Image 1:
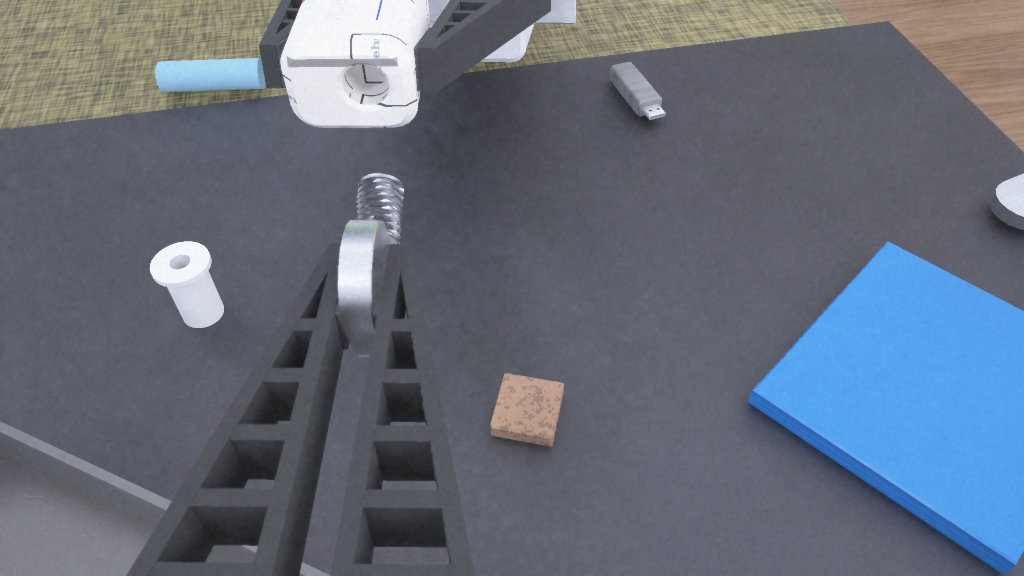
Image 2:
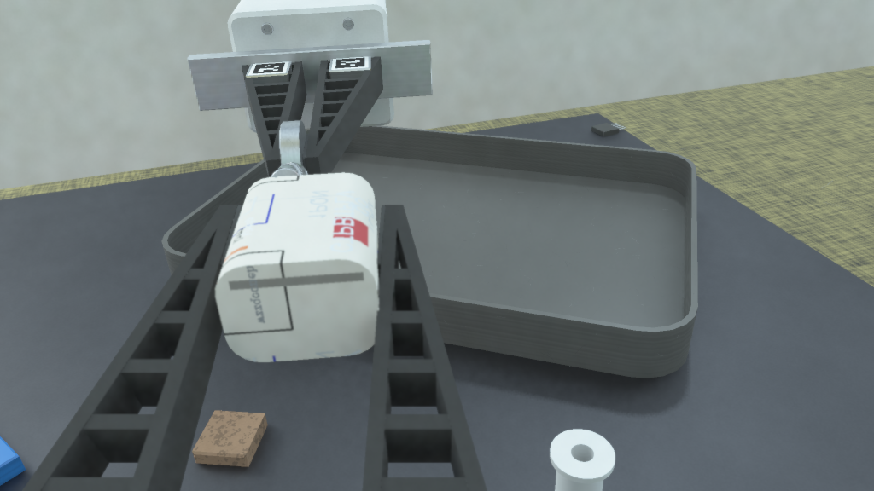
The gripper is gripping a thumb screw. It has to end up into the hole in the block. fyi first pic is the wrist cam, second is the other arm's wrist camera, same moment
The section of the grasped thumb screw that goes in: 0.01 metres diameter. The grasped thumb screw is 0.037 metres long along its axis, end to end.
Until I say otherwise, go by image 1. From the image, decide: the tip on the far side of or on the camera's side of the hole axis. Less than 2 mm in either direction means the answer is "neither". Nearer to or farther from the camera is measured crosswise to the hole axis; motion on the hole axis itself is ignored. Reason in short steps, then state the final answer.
Image 1: tip at (381, 185), hole at (365, 87)
Image 2: tip at (286, 184), hole at (297, 211)
Let g be the gap along the axis, d the offset away from image 1's camera, and s the offset to the right in image 1
s ≈ 8.0 mm
In image 1 it looks 18.8 mm out along the axis: 0.57 g + 0.82 d - 0.03 s = 18.8
In image 2 it looks 6.9 mm out along the axis: 0.48 g - 0.72 d - 0.49 s = 6.9
Solving: g = 28.1 mm, d = 3.7 mm
Final answer: far side

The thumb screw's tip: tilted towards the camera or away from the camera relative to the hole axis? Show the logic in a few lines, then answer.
If it were straight, the thumb screw would be seen about 41° from end-on
It's seen about 57° from end-on
Its rear end leans 57 - 41 = 16° away from the camera, so its tip points towards the camera
Final answer: towards

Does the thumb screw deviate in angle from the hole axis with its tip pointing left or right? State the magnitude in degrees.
left, 5°
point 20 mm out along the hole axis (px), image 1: (352, 139)
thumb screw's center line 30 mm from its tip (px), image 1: (368, 312)
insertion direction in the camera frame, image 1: [0.01, -0.73, 0.68]
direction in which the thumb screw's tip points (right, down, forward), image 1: [0.01, -0.90, 0.44]
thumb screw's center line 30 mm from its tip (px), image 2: (299, 170)
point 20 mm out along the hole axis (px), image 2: (303, 176)
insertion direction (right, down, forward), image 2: [0.09, 0.52, -0.85]
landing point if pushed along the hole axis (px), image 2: (274, 234)
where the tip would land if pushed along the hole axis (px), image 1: (395, 109)

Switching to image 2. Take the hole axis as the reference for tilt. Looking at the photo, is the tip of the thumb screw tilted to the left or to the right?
To the left.

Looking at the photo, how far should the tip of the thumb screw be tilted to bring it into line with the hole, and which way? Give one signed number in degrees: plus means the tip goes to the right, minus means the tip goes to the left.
6°

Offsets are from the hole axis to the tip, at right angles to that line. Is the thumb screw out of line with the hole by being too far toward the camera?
No

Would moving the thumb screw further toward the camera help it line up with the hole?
Yes
